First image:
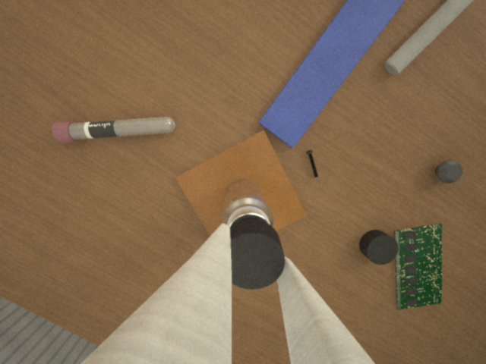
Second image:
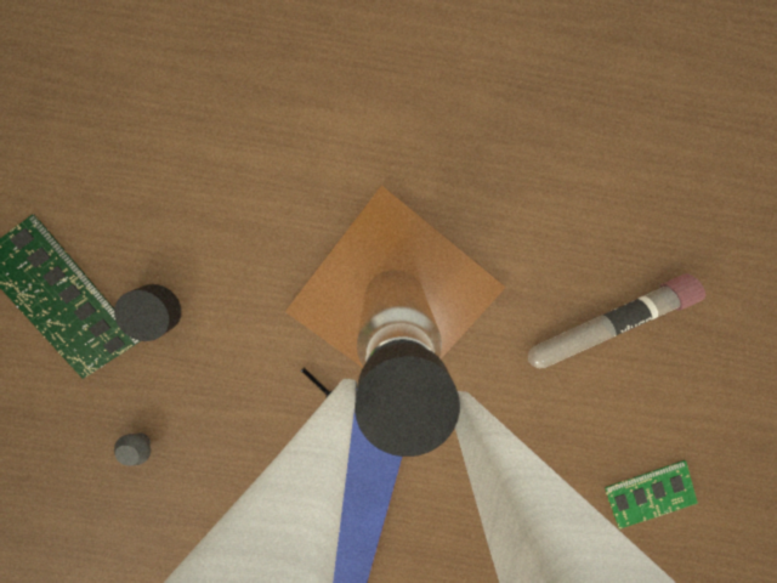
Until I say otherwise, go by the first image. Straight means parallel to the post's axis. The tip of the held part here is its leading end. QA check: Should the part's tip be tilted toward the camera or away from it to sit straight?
The tip should be tilted 6° away from the camera.
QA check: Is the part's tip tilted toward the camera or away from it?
The tip is tilted 6° toward the camera.
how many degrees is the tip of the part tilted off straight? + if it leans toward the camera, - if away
+6°
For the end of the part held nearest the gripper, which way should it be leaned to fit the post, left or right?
right
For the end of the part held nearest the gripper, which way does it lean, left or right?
left
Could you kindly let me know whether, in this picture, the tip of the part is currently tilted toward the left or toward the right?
The tip is tilted toward the right.
